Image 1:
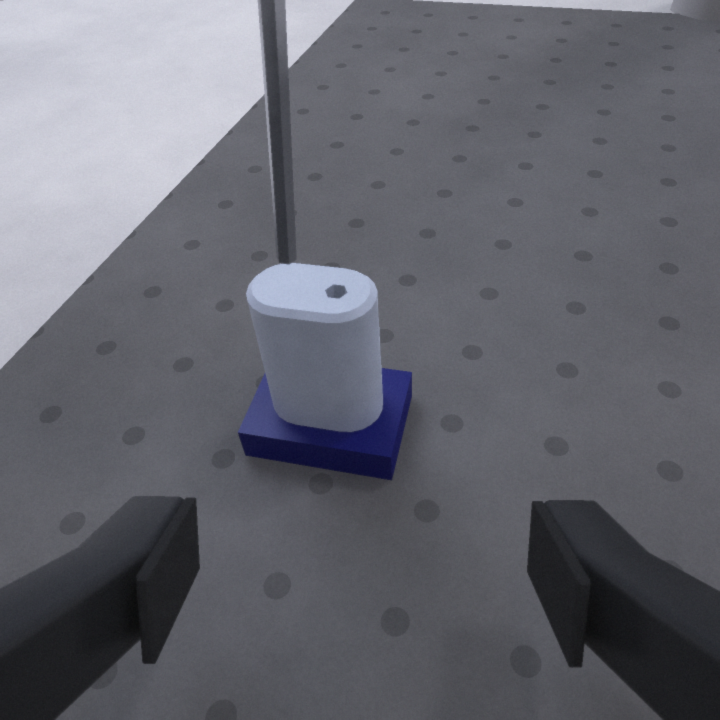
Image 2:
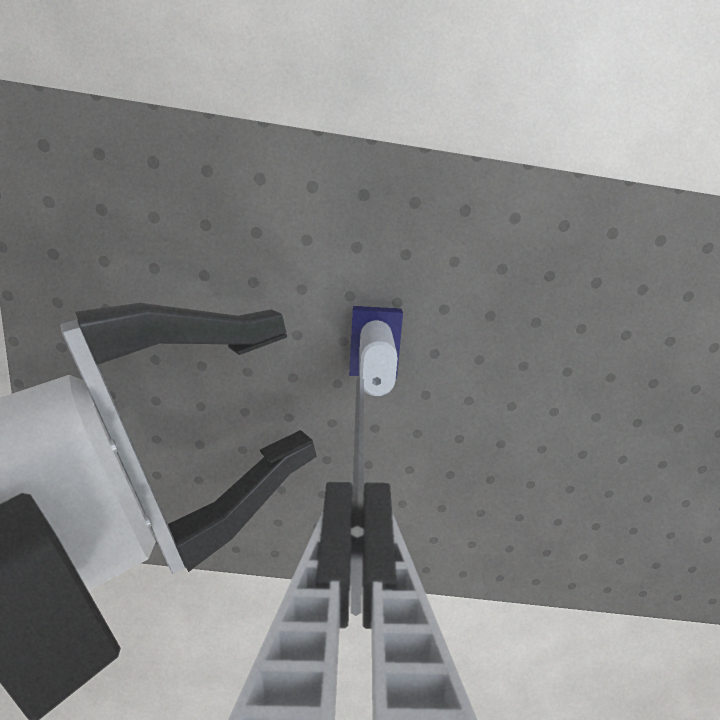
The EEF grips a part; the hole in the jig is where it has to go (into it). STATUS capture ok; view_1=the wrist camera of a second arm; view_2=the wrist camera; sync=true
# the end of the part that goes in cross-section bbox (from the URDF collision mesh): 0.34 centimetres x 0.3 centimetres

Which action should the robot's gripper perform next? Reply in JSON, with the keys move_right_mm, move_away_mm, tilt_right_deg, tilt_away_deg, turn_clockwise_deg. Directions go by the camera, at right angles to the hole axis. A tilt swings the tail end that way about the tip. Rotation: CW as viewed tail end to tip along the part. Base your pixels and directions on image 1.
{"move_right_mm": 7.7, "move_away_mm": 5.0, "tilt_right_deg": -5, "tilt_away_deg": 3, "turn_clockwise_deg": 3}
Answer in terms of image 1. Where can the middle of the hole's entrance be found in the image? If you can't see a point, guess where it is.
[336, 291]
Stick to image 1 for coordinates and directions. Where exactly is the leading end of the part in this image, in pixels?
[286, 259]
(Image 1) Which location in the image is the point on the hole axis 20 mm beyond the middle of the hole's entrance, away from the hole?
[325, 197]
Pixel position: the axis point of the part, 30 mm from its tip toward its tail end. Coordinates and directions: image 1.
[276, 78]
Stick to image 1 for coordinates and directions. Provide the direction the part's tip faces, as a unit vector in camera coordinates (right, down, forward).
[-0.05, 0.67, 0.74]
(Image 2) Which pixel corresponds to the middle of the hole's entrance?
[376, 381]
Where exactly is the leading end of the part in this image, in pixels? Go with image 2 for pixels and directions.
[360, 380]
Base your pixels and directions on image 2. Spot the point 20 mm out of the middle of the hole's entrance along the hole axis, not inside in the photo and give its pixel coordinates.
[378, 401]
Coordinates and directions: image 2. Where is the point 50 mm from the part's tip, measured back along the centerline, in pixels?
[358, 461]
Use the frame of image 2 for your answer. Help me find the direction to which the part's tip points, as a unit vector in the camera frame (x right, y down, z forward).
[0.01, -0.45, 0.89]
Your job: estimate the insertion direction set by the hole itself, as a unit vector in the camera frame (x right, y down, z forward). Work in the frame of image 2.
[-0.01, -0.35, 0.94]
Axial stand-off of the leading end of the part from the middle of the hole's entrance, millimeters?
12.5 mm
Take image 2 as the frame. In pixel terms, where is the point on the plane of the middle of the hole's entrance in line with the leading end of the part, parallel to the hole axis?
[359, 368]
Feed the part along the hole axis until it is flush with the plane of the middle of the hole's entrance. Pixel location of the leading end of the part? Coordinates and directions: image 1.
[296, 315]
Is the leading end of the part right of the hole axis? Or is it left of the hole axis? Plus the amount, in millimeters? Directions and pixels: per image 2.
Left, 6.8 mm
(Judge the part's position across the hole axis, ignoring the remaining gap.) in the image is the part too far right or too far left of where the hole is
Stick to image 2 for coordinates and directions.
too far left
